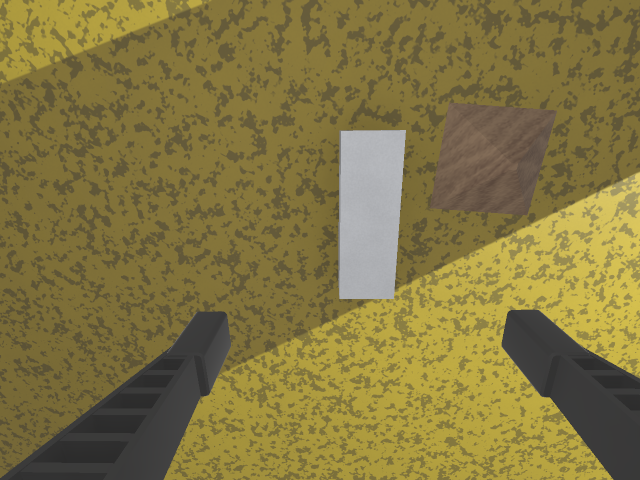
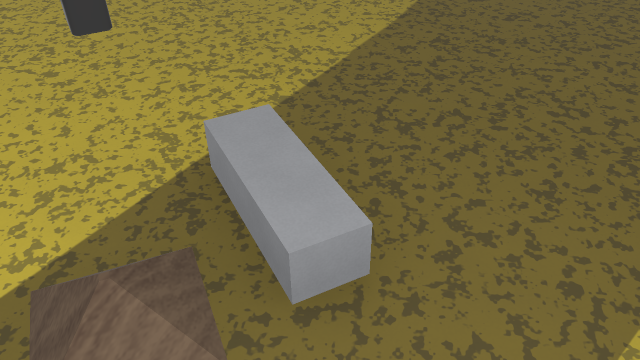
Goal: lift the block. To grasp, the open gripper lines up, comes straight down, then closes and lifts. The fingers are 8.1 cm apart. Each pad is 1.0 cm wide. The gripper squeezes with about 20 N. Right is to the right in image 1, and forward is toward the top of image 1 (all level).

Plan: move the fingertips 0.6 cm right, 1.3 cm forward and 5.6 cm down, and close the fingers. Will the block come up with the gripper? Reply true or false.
true

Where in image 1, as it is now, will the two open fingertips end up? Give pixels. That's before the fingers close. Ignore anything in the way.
[275, 232] and [457, 229]

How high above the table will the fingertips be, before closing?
0.8 cm
